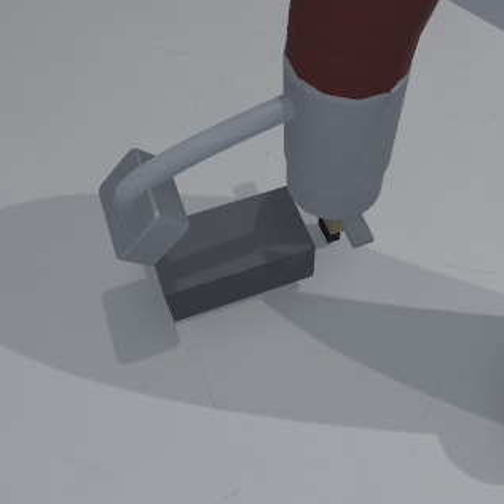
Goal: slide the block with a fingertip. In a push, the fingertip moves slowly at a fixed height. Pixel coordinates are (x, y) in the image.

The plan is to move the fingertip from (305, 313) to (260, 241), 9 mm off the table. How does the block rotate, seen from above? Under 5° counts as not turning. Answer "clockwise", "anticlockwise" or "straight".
anticlockwise
